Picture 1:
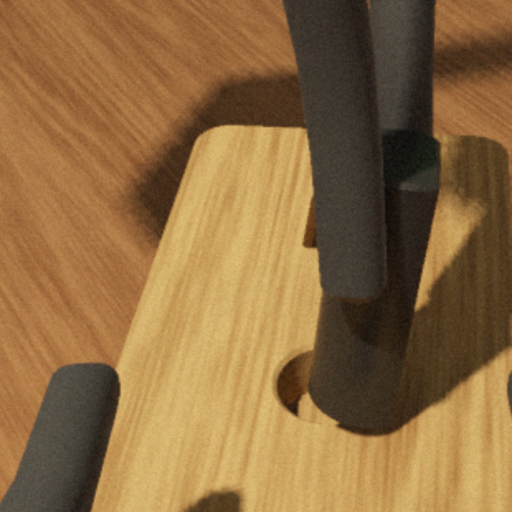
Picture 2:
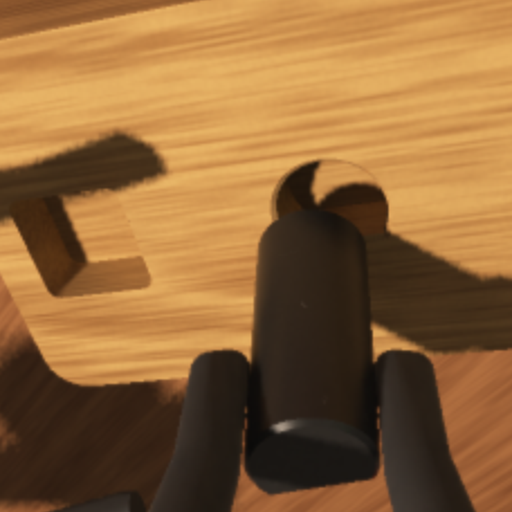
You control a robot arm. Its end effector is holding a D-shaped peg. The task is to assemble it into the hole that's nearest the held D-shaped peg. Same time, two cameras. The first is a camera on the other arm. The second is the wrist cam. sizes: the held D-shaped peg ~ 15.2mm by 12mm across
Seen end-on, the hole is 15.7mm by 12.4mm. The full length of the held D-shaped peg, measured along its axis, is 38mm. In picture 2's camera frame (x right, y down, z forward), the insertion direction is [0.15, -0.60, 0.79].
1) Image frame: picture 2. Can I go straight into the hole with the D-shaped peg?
Not yet. Tilt the D-shaped peg's back end 9° left and 3° closer to the camera, pivoting on its leading end. Shift the D-shaped peg 1.3 mm right and 5.9 mm closer to the camera. Then guide it straight in.

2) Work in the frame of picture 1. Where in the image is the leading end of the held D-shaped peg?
(361, 395)

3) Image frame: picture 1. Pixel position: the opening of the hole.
(330, 381)

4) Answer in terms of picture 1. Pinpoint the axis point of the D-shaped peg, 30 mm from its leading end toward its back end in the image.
(395, 211)

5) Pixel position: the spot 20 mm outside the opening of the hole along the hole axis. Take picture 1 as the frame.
(328, 274)

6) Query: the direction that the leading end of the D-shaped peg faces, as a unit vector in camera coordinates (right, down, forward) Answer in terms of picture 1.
[-0.11, 0.81, 0.58]

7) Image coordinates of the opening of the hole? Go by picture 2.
(331, 213)

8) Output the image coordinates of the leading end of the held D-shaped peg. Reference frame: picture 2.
(312, 250)

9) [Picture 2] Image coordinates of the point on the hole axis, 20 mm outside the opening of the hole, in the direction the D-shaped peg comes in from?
(309, 300)

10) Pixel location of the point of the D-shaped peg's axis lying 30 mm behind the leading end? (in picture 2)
(312, 413)

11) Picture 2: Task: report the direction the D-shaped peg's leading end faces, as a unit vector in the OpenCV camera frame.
[0.00, -0.68, 0.74]

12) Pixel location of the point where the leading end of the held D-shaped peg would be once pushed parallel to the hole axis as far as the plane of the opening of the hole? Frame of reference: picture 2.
(313, 245)

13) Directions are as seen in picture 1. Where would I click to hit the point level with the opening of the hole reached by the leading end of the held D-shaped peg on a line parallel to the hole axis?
(361, 401)

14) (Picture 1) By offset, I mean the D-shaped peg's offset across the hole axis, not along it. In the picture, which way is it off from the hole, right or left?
right

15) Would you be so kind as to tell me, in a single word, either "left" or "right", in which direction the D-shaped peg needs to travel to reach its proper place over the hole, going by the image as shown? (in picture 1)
left
